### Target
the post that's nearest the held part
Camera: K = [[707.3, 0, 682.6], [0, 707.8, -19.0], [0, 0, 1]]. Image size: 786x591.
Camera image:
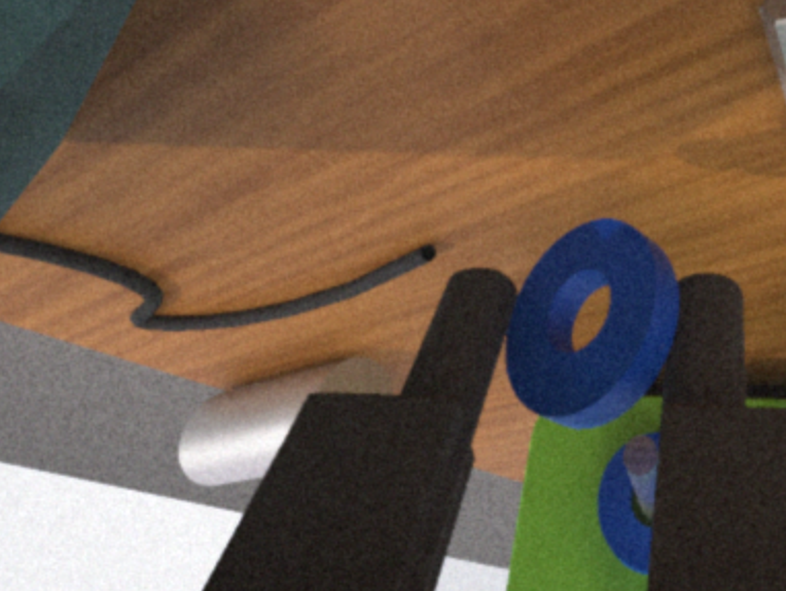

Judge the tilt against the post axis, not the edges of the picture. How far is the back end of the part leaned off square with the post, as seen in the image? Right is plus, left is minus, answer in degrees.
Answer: -30°
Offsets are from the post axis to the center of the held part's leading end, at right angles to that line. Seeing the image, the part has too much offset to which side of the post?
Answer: The left
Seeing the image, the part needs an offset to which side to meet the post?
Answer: The right
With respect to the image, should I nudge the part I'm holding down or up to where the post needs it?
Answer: down
